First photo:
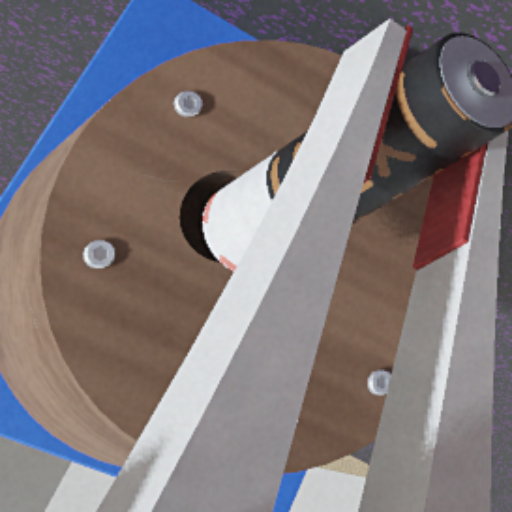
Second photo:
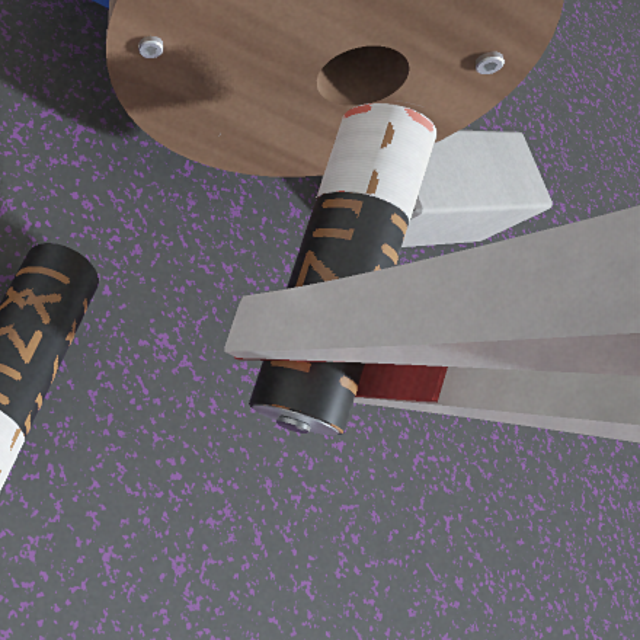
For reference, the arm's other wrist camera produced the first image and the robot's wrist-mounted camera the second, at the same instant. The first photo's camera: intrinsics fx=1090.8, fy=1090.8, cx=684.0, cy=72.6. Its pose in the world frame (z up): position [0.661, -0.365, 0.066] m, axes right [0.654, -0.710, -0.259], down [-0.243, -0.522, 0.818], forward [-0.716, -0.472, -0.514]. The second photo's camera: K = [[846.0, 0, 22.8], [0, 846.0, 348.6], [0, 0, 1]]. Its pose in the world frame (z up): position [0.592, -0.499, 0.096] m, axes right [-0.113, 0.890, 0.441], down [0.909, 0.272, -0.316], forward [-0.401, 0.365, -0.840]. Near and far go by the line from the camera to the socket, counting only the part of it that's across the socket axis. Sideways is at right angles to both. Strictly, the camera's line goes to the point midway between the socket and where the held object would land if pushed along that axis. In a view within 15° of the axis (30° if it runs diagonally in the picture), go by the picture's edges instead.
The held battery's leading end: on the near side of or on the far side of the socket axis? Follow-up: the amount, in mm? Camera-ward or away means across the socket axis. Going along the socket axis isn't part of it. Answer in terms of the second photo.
near side, 3 mm
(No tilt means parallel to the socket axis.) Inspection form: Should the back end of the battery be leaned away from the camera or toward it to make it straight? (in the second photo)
The back end should be leaned 7.6° toward the camera.
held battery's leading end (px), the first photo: [246, 231]
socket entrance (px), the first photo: [228, 216]
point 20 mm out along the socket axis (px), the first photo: [275, 194]
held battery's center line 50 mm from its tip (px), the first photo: [480, 81]
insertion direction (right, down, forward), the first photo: [-0.64, 0.25, 0.72]
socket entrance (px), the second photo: [362, 77]
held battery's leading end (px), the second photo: [388, 125]
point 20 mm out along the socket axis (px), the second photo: [369, 174]
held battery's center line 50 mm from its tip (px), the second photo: [294, 420]
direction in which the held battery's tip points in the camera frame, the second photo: [0.34, -0.93, 0.13]
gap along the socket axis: 14 mm
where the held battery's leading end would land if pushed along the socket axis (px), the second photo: [383, 59]
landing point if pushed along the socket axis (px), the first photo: [216, 244]
